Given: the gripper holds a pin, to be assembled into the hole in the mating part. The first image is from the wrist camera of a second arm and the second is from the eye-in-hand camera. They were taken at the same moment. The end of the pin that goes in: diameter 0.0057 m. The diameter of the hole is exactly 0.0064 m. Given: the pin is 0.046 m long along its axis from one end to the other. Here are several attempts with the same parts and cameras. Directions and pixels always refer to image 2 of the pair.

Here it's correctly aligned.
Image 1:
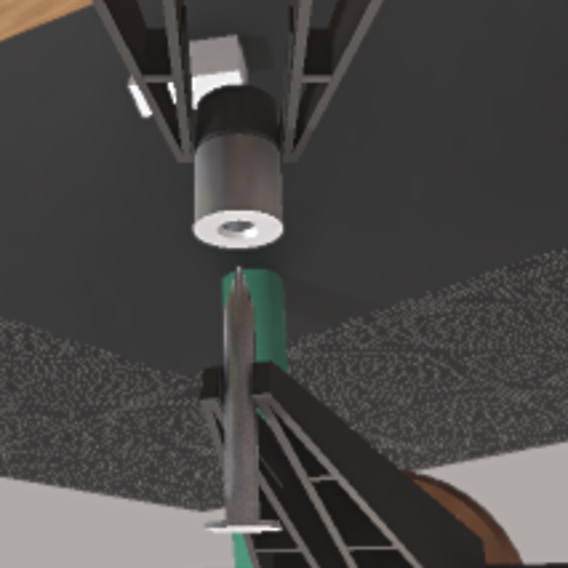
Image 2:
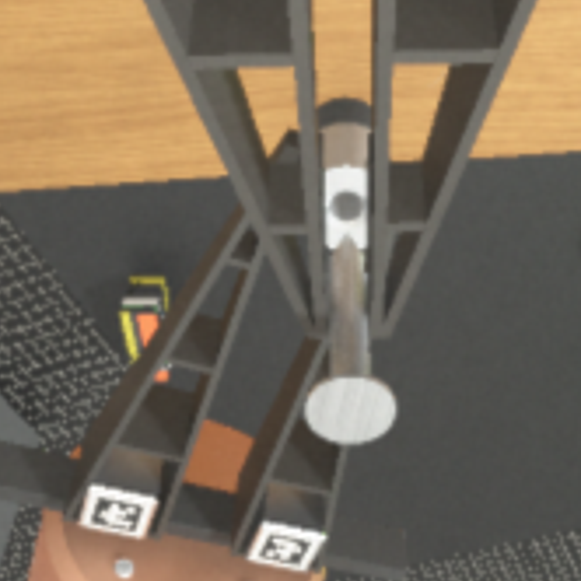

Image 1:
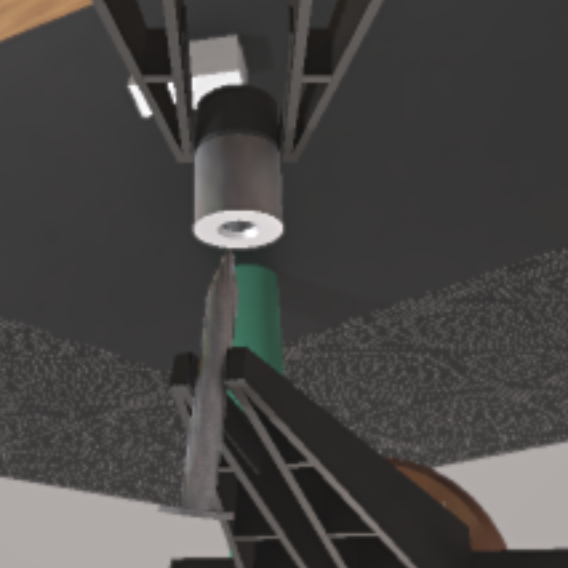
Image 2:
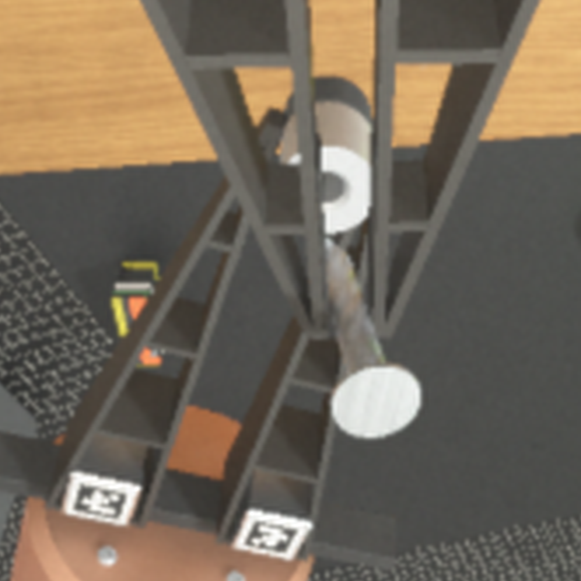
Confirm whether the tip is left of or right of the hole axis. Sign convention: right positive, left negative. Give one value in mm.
-0.1

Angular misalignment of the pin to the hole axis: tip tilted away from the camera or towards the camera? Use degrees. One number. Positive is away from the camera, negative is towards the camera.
4

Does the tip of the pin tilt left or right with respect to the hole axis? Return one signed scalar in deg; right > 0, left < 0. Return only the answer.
-9

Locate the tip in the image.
(326, 239)

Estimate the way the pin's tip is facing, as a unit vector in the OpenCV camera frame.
[-0.17, -0.59, 0.79]

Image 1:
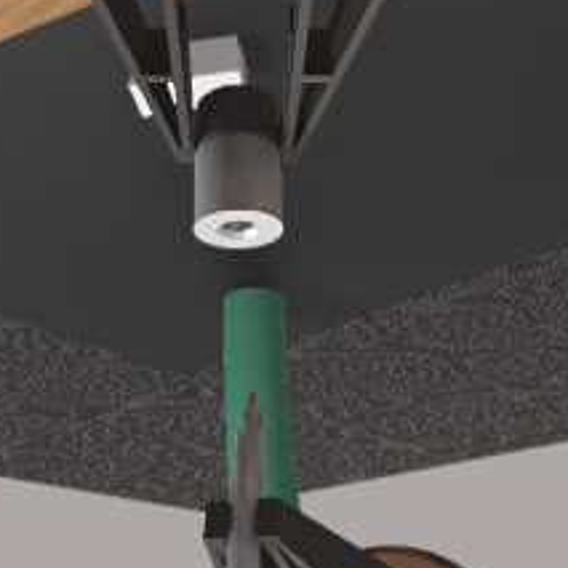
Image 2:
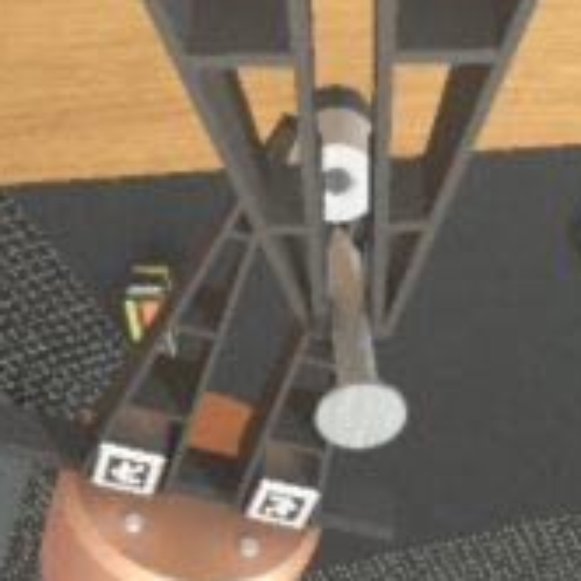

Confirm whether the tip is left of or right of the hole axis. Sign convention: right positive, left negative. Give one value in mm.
0.4

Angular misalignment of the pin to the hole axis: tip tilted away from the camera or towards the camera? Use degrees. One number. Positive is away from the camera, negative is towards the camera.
-3

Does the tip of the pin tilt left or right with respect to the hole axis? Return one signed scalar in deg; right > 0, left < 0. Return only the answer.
-4

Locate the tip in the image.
(338, 229)

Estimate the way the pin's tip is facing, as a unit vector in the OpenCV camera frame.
[-0.08, -0.67, 0.73]

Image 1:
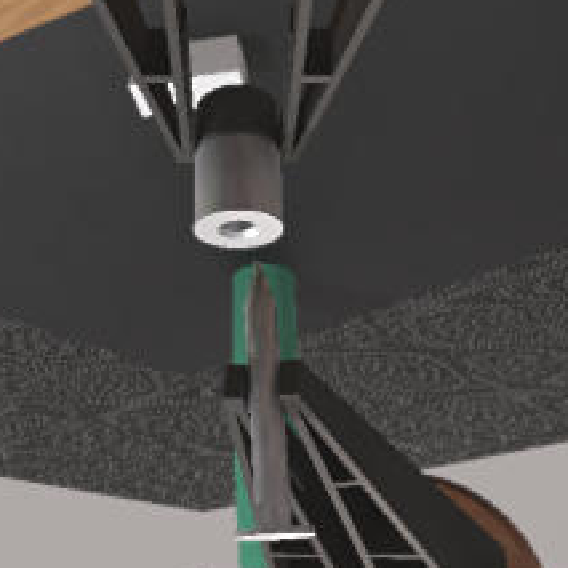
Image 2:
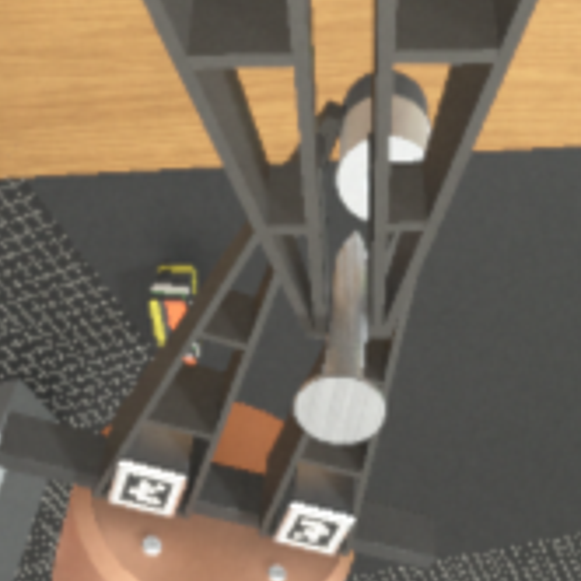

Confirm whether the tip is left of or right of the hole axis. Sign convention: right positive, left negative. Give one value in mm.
-5.5

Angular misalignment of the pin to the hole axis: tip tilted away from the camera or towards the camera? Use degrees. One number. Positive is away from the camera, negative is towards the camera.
0

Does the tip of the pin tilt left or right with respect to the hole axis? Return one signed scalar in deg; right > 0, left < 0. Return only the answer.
2

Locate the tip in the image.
(355, 233)

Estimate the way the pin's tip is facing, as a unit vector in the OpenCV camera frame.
[0.05, -0.64, 0.77]
